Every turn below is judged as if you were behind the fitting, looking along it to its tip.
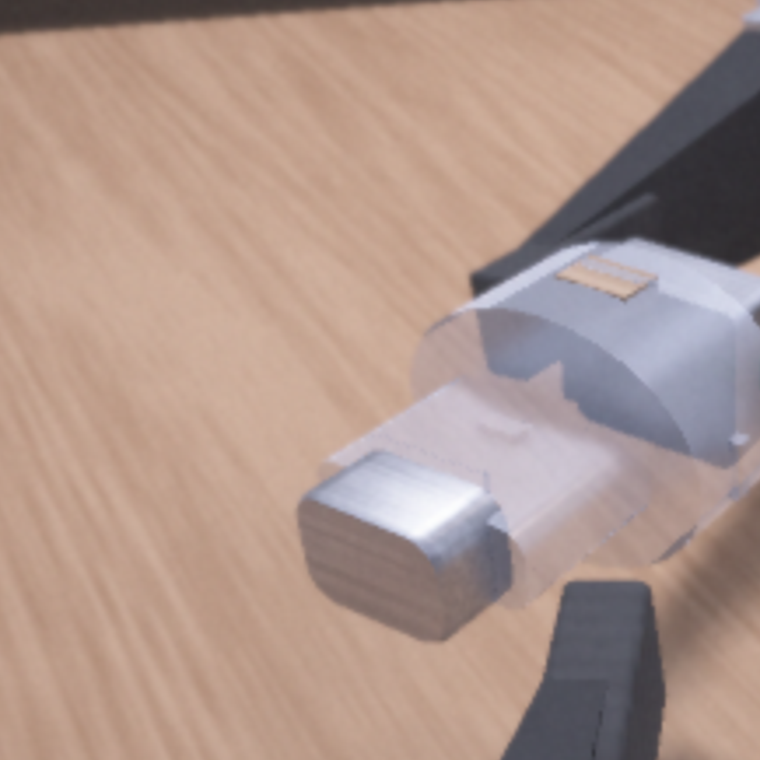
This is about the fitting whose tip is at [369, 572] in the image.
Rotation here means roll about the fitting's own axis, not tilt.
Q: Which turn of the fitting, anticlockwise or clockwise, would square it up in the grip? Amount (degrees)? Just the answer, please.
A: 8 deg clockwise
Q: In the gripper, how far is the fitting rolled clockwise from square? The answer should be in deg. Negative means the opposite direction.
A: -8
